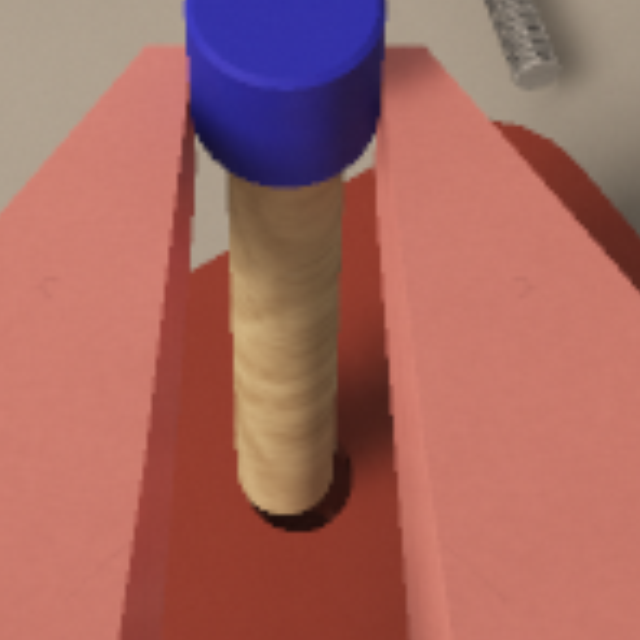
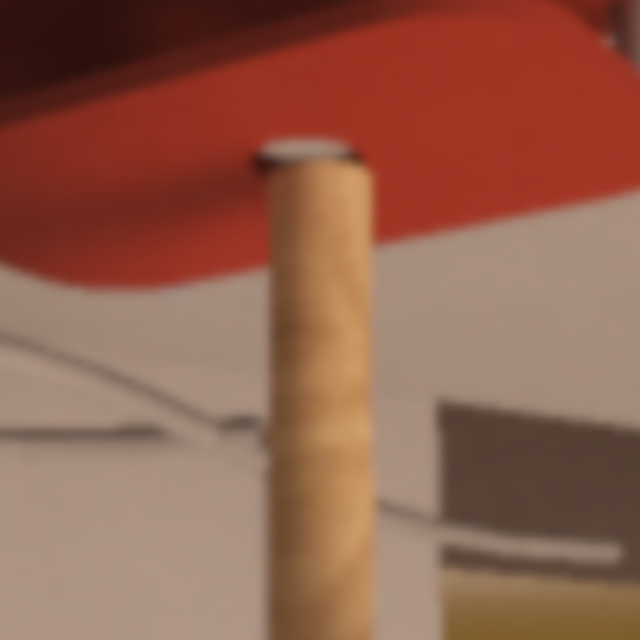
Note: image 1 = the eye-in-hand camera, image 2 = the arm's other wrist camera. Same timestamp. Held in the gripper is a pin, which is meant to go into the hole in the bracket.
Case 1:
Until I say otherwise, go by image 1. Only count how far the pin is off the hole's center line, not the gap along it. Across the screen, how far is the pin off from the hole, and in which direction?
1 mm to the left

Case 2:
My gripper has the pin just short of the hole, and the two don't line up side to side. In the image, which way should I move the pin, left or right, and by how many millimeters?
Right, 1 mm
